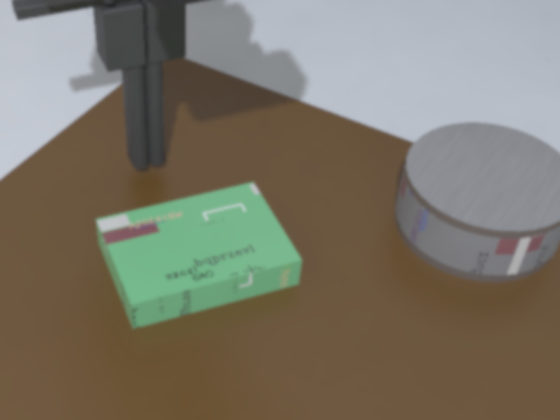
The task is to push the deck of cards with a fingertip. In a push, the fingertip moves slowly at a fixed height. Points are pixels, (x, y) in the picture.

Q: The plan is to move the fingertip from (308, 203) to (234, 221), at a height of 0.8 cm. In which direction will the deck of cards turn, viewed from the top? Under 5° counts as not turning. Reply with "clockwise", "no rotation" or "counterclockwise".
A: counterclockwise

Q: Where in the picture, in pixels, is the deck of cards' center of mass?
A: (196, 251)

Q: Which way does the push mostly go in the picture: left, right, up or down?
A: left
